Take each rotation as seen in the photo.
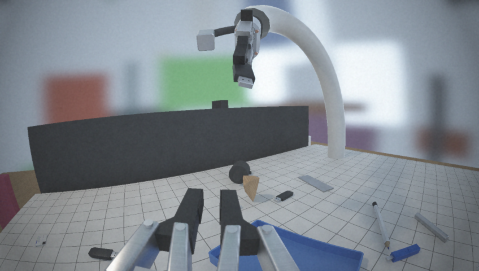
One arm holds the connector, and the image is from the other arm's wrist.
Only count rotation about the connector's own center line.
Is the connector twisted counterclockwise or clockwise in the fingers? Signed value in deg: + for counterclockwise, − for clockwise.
-16

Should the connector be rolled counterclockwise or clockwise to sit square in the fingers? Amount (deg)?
Counterclockwise, 16 degrees
